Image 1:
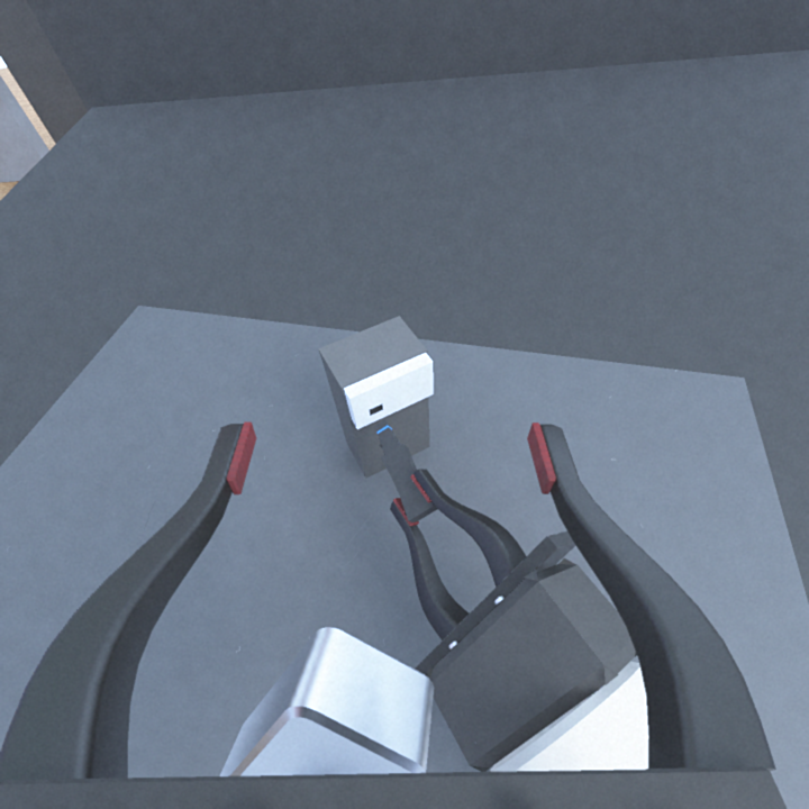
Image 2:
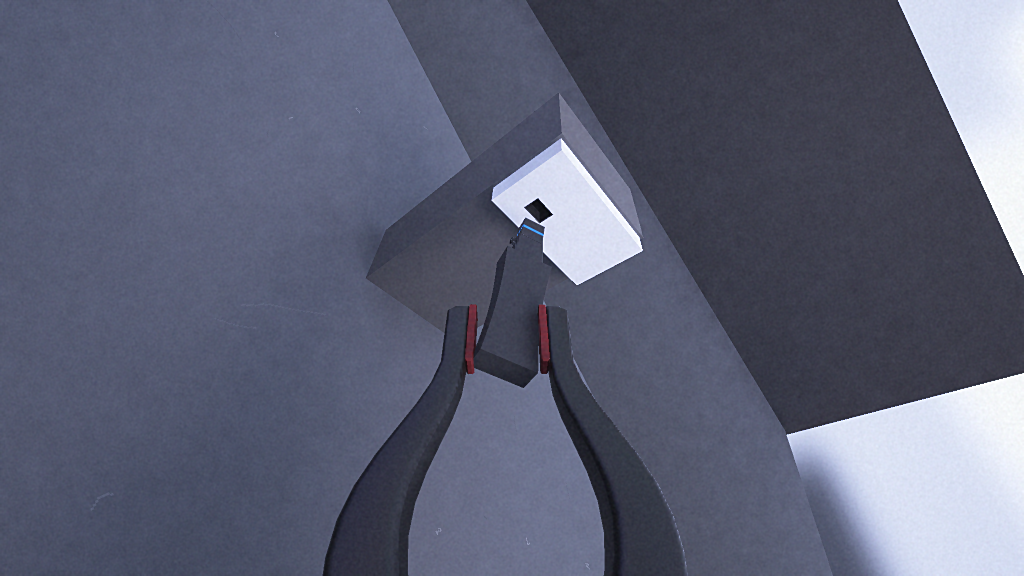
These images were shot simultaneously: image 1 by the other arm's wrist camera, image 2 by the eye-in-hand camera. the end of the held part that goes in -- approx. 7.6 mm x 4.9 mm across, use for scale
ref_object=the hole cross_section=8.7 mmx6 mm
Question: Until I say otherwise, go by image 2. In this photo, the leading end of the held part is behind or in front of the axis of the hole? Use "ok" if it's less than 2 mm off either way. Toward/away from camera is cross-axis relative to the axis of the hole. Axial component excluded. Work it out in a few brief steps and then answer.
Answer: Image 2: tip at x=531, y=226, hole at x=538, y=211
Image 1: tip at x=381, y=424, hole at x=376, y=409
Let g be the gap along the axis, d the offset away from image 2's camera, and s the offset to the right in image 2
s ≈ -2.3 mm
In image 2 it looks 5.4 mm out along the axis: 0.57 g + 0.82 d + 0.01 s = 5.4
In image 1 it looks 8.9 mm out along the axis: 0.82 g + 0.45 d - 0.36 s = 8.9
Solving: g = 10.0 mm, d = -0.4 mm
Answer: ok
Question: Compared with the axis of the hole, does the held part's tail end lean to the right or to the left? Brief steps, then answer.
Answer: Tip at x=531, y=226
50 mm back along its center line: x=509, y=336
If it were straight, that would be at x=529, y=341
The difference has a component of 19.5 px to the left
At about 3.83 px/mm, that's 19.5 / 3.83 = 5.1 mm
Its tail end leans asin(5.1 / 50) = 6° that way, so its tip points to the right
Answer: left
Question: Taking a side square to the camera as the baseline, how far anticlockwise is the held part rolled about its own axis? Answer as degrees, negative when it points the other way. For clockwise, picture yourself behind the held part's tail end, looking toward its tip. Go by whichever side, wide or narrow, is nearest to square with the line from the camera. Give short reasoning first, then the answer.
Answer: Across its tip, its midline runs from x=522, y=222 to x=541, y=231
Square to the camera, that would run from x=521, y=224 to x=542, y=229
So it's rolled about 18° clockwise
Answer: -18
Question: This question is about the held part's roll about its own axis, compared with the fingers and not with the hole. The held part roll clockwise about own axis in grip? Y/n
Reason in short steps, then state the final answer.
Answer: Across its tip, its midline runs from x=522, y=222 to x=541, y=231
Square in the fingers, that would run from x=521, y=225 to x=542, y=228
So it's rolled about 25° clockwise
Answer: yes
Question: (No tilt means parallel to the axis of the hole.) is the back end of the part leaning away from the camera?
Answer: no
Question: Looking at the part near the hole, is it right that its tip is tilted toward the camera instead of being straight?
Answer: No
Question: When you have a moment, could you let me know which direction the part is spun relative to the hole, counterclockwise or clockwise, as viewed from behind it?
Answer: Counterclockwise
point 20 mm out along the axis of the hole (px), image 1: x=391, y=433
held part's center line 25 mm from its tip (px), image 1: x=397, y=459
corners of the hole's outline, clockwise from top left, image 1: x=369, y=409, x=382, y=403, x=383, y=409, x=370, y=415
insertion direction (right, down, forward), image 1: [-0.47, -0.69, 0.55]
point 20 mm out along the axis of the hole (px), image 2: x=538, y=246
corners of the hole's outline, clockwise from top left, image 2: x=524, y=207, x=537, y=198, x=552, y=214, x=539, y=222
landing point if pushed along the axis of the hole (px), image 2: x=532, y=210
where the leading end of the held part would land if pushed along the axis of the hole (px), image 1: x=373, y=412
